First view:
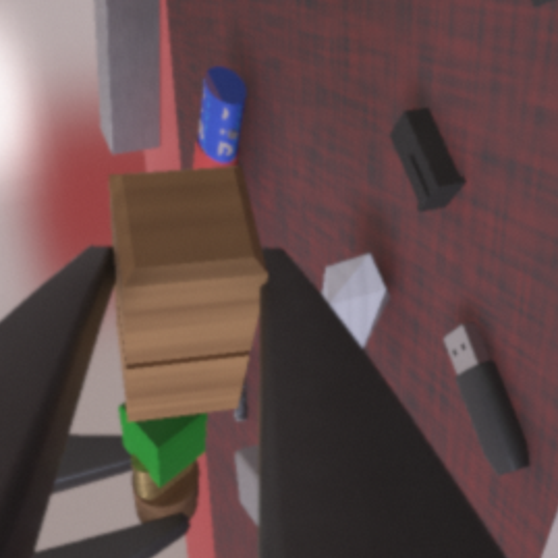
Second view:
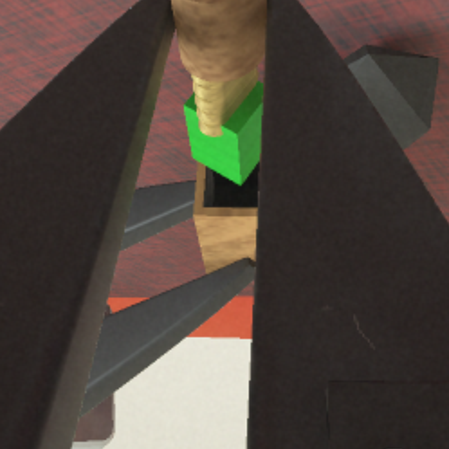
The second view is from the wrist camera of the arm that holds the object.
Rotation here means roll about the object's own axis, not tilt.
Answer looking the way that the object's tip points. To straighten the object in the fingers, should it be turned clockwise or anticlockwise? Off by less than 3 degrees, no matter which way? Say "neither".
anticlockwise

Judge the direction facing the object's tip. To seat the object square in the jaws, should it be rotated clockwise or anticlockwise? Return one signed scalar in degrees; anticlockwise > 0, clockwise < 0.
-31
